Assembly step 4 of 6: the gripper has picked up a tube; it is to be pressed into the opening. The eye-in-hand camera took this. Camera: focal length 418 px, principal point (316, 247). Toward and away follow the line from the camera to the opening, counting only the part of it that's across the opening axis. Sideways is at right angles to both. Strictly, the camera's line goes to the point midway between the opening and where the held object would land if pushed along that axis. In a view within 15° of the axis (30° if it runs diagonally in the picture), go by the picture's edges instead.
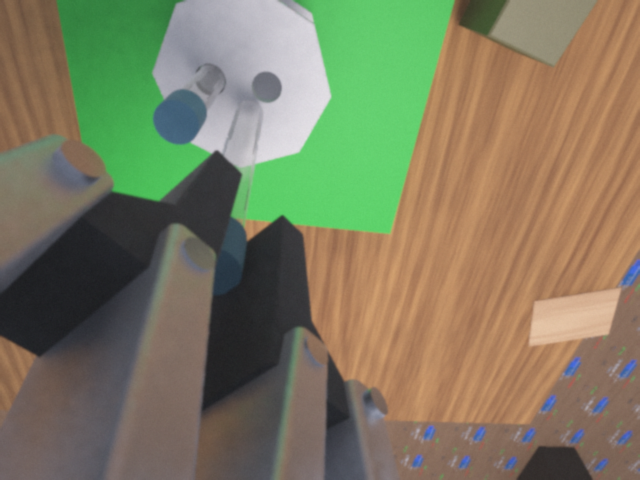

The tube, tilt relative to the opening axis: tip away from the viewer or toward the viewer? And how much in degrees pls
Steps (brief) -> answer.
If it were straight, the tube would be seen about 17° from end-on
It's seen about 19° from end-on
Its rear end leans 19 - 17 = 2° away from the viewer, so its tip points toward the viewer
So: 2° toward

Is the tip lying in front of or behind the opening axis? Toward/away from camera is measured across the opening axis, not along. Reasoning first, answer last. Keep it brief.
Tip at (250, 112), opening at (266, 87)
Gap along the axis ≈ 7.5 mm
Pushed straight in, it lands at (252, 106)
Its miss has a component of 23.5 px away from the viewer
Scale that way ≈ 2.79 px/mm
Offset = 23.5 / 2.79 = 8.4 mm
So: Behind

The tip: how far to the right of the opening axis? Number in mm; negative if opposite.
-2.9

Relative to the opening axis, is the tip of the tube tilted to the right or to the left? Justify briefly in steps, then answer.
Tip at (250, 112)
30 mm back along its center line: (241, 146)
If it were straight, that would be at (239, 142)
The difference has a component of 2.9 px to the right
At about 3.54 px/mm, that's 2.9 / 3.54 = 0.8 mm
Its rear end leans asin(0.8 / 30) = 2° that way, so its tip points to the left
So: Left

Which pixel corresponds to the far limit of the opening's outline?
(262, 101)

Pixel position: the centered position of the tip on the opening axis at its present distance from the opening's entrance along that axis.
(265, 92)
